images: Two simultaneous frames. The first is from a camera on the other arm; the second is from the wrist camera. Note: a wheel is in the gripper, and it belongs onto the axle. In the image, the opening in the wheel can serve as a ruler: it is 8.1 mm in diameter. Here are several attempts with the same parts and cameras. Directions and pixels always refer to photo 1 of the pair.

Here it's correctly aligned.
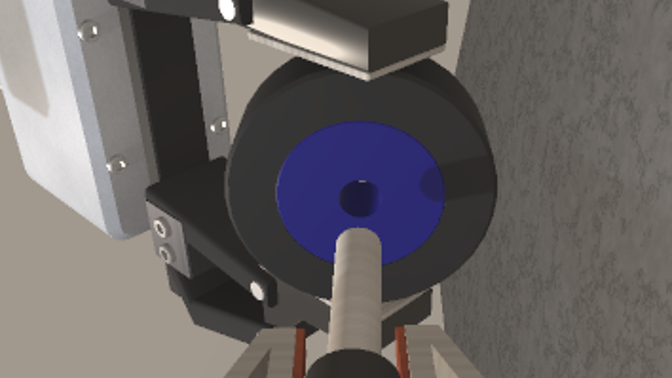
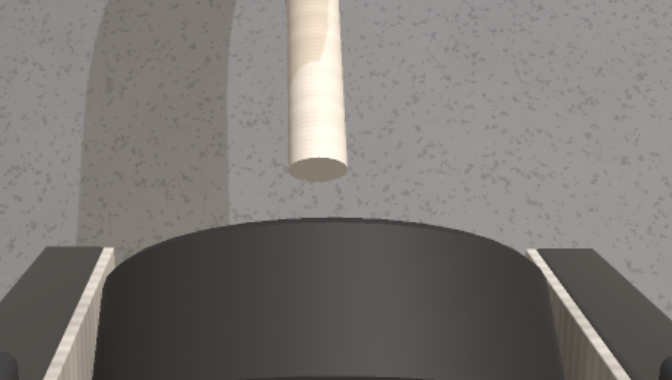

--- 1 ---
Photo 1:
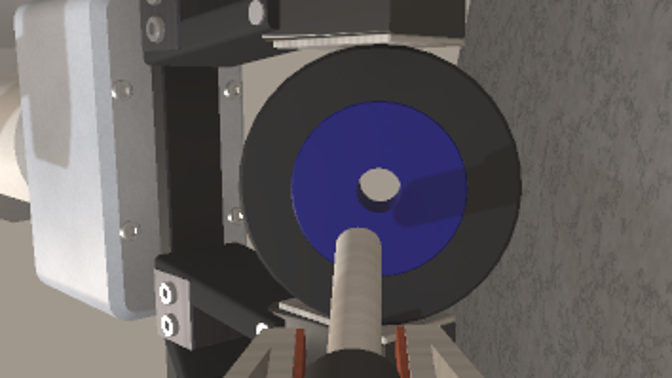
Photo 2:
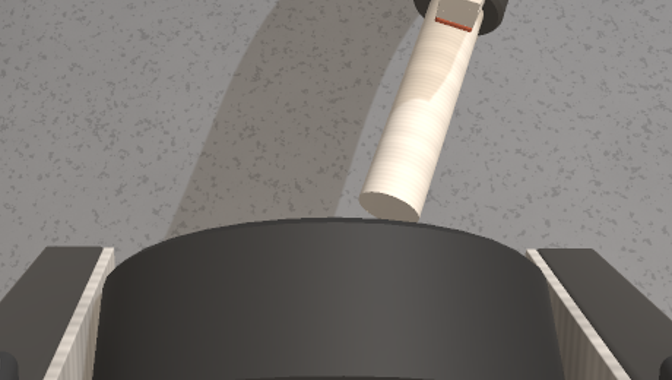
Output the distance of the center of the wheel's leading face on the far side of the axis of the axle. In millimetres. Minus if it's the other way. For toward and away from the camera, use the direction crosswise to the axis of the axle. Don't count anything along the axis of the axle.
-4

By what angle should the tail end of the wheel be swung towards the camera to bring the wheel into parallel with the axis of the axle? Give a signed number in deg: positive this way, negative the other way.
21.8

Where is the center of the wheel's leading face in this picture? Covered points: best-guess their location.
[378, 190]

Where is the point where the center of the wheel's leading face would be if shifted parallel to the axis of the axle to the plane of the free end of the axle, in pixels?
[378, 225]

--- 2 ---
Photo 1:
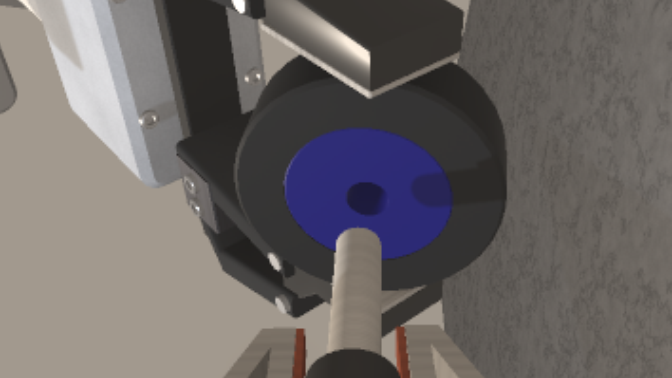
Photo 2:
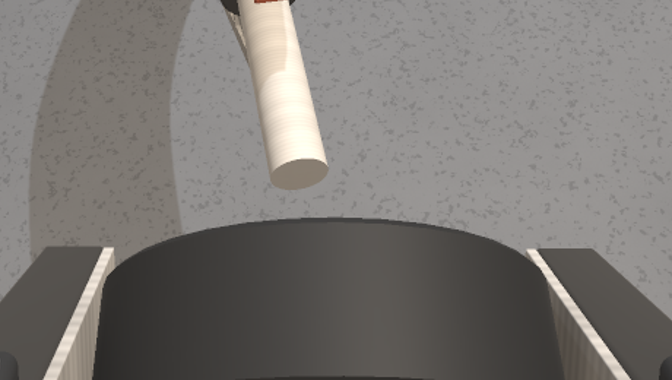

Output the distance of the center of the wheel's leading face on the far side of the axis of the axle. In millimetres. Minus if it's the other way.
0

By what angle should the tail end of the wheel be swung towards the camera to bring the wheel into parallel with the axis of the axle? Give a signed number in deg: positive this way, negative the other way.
-9.6

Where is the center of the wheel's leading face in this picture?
[367, 199]

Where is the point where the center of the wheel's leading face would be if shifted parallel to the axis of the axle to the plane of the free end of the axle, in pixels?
[366, 245]
